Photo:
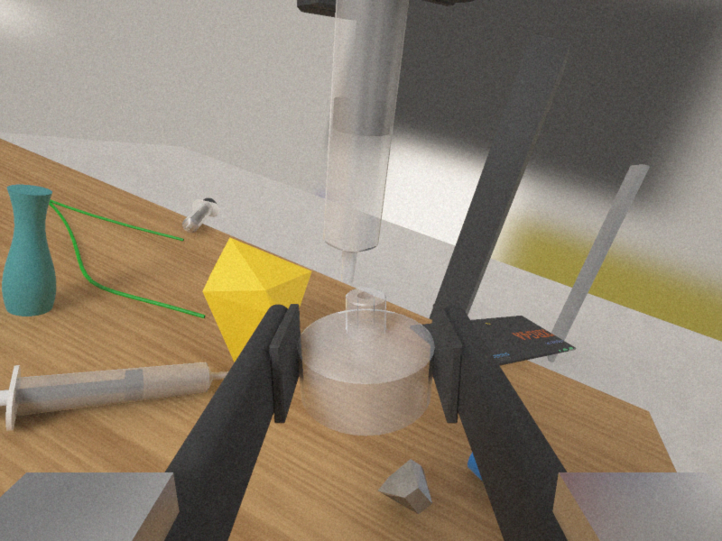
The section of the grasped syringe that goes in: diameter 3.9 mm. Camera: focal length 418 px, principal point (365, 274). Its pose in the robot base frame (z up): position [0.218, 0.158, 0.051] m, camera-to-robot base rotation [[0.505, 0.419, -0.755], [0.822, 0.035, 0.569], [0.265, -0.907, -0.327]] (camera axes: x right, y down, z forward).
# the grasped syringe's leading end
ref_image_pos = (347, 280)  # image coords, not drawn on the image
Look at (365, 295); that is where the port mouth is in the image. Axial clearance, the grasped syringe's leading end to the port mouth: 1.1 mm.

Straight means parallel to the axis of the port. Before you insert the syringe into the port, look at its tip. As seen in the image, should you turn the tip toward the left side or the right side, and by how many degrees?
The right side, 6 degrees
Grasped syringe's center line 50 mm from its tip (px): (365, 77)
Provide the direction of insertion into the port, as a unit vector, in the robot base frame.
[0.09, 0.25, -0.96]
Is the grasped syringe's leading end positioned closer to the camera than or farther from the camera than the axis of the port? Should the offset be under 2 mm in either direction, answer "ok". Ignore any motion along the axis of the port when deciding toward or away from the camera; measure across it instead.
Farther
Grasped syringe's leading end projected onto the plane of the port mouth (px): (347, 284)
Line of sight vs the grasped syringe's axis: 60 degrees
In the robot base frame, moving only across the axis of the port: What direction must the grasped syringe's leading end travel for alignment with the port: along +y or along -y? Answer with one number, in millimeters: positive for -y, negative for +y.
-1
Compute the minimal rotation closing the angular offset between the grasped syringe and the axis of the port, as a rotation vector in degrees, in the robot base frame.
[2, -8, -2]
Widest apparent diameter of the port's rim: 17 px
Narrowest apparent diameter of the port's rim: 7 px
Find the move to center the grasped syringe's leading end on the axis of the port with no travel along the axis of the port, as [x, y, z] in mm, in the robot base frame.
[8.6, 0.5, 0.9]
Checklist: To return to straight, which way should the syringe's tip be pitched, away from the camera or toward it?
The tip should be pitched 6° toward the camera.
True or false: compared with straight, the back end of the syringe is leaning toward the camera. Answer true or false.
true
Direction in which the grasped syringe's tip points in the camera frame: [-0.10, 0.87, 0.48]
